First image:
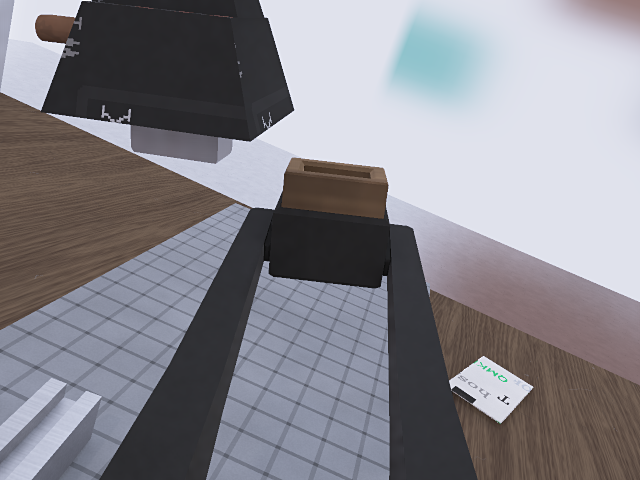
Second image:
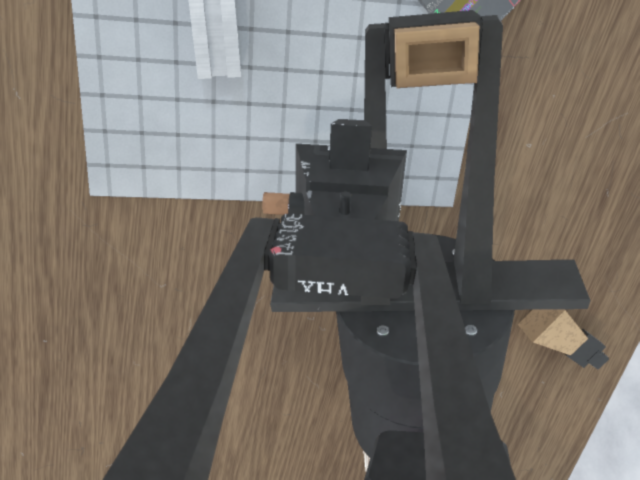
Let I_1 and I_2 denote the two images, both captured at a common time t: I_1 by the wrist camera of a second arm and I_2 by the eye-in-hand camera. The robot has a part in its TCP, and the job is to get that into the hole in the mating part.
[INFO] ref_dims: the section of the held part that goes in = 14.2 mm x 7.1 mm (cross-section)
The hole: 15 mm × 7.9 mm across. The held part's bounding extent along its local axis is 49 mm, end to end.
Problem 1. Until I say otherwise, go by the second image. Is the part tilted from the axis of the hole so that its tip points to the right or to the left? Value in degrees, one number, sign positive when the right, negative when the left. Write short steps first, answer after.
Tip at (349, 182)
30 mm back along its center line: (343, 233)
If it were straight, that would be at (343, 229)
The difference has a component of 0.5 px to the left
At about 4.07 px/mm, that's 0.5 / 4.07 = 0.1 mm
Its back end leans asin(0.1 / 30) = 0° that way
Final answer: 0

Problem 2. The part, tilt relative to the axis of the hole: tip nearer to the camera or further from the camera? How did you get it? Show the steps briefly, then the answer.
Tip at (349, 182)
30 mm back along its center line: (343, 233)
If it were straight, that would be at (343, 229)
The difference has a component of 3.8 px further from the camera
At about 3.64 px/mm, that's 3.8 / 3.64 = 1.0 mm
Its back end leans asin(1.0 / 30) = 2° that way, so its tip points nearer to the camera
Final answer: nearer

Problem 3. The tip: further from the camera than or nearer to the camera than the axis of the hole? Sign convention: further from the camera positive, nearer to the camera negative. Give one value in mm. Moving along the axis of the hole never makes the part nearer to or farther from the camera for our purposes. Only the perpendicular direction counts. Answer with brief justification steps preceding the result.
The second image: tip at (349, 182), hole at (436, 58)
The first image: tip at (182, 153), hole at (337, 169)
Let g be the gap along the axis, d the offset away from the second image's camera, and s the offset to the right in the second image
s ≈ -26.5 mm
In the second image it looks 18.6 mm out along the axis: 0.2 g + 0.89 d + 0.4 s = 18.6
In the first image it looks -0.3 mm out along the axis: 0.97 g - 0.23 d + 0.01 s = -0.3
Solving: g = 7.4 mm, d = 31.2 mm
Final answer: 31.2

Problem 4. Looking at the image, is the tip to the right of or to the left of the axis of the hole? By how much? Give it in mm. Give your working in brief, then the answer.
Tip at (349, 182), hole at (436, 58)
Gap along the axis ≈ 7.3 mm
Pushed straight in, it lands at (350, 172)
Its miss has a component of 93.0 px to the left
Scale that way ≈ 3.52 px/mm
Offset = 93.0 / 3.52 = 26.4 mm
Final answer: left, 26.4 mm

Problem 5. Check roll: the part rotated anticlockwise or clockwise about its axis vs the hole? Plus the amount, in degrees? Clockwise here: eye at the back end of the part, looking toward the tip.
clockwise, 7°

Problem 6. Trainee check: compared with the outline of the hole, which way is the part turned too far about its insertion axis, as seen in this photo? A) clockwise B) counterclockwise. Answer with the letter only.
A
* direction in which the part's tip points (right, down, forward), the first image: [-0.10, 0.92, 0.39]
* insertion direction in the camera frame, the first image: [-0.10, 0.93, 0.36]
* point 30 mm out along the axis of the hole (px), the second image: (449, 83)
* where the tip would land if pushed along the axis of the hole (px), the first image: (182, 196)

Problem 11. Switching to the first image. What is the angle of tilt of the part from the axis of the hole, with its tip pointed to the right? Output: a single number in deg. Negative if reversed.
0
